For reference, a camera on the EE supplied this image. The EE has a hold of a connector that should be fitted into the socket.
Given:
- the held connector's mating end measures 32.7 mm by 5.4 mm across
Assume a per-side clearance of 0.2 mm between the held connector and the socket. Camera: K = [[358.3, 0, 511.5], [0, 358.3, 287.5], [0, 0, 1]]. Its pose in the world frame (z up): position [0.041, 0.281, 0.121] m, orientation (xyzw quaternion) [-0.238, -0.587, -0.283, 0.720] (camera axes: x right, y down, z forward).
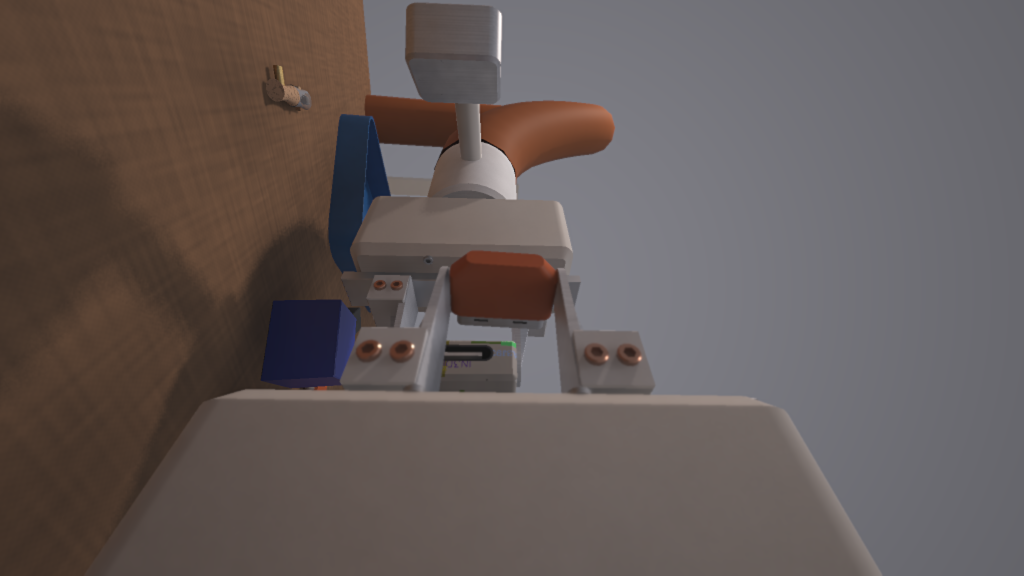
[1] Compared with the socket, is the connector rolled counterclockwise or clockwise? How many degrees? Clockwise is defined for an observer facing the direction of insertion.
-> 2 deg clockwise

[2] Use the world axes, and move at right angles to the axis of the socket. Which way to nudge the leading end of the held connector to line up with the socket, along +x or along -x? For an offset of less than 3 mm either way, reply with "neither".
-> neither

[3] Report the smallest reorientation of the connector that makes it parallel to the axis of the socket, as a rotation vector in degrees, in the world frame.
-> [3, 0, 3]

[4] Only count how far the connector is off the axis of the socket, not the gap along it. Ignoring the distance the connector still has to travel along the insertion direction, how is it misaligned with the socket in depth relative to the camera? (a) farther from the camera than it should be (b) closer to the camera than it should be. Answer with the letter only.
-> a

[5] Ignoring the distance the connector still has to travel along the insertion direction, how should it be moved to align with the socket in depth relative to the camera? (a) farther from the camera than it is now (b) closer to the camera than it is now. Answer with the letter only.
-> b

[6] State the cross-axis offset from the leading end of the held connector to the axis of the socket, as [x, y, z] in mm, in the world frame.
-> [1.4, 1.8, -20.3]

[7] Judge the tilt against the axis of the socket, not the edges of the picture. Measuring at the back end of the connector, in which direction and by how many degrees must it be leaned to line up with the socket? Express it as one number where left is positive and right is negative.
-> +2°

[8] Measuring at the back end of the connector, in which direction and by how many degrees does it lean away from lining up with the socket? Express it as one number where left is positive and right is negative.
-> -2°

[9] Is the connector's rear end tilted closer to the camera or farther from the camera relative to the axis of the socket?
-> Farther

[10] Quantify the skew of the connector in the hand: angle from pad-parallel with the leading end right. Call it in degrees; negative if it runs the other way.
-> -4

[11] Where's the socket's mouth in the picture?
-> (449, 352)

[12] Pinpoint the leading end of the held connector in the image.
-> (500, 322)

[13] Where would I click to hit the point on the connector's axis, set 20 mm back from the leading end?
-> (503, 282)

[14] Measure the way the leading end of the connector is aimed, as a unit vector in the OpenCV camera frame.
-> [-0.08, 0.76, 0.65]

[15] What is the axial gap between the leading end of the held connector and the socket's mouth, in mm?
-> 14

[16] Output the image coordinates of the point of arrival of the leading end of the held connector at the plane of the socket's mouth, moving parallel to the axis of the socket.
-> (499, 345)
